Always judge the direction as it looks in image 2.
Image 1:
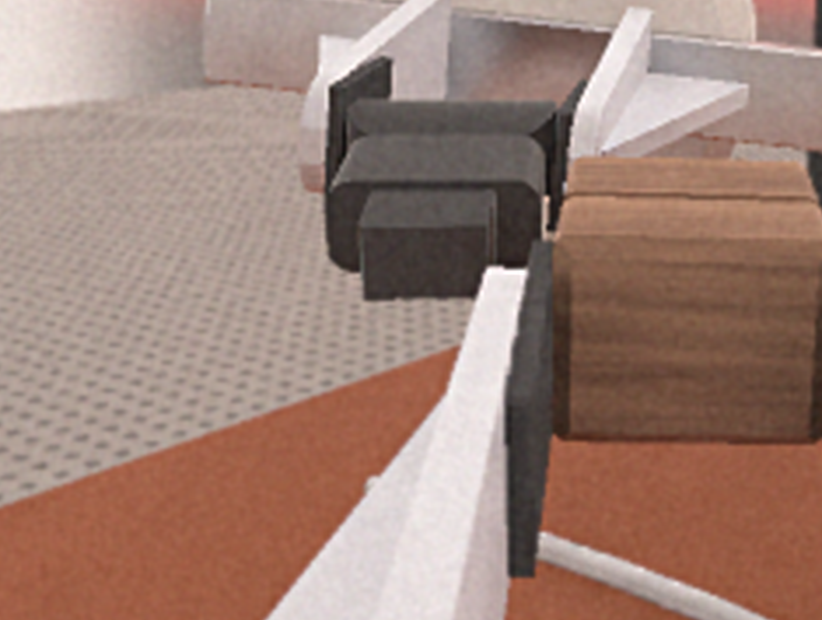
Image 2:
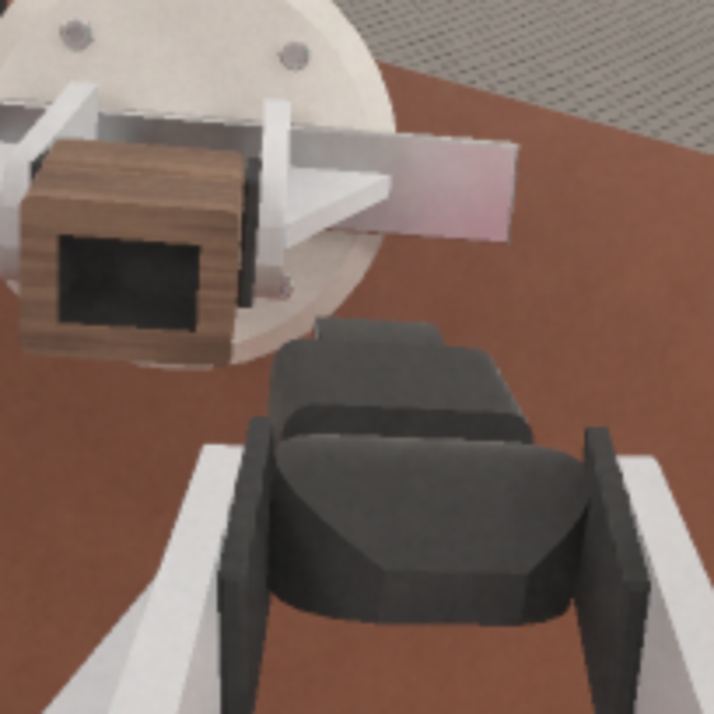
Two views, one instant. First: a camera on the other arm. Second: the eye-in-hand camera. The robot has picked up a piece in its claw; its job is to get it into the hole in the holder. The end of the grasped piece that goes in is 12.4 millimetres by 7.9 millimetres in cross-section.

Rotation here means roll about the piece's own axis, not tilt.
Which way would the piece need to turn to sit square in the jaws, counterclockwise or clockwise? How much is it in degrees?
counterclockwise, 4°

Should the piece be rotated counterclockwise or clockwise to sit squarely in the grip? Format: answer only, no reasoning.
counterclockwise
